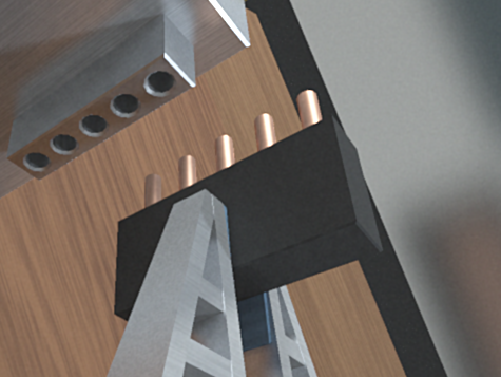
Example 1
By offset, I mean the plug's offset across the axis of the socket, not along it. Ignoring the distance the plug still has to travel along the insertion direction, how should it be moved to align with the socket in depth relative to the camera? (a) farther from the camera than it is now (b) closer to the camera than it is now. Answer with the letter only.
a
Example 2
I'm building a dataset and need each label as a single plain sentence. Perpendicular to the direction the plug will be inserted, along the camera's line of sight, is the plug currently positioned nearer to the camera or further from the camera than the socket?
It is positioned nearer to the camera.
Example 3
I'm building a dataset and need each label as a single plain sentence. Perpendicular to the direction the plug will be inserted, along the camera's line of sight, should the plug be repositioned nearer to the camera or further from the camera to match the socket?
It should be repositioned further from the camera.
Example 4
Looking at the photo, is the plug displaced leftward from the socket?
No
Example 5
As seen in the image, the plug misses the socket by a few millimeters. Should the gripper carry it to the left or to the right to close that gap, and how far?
To the left, 23.7 mm
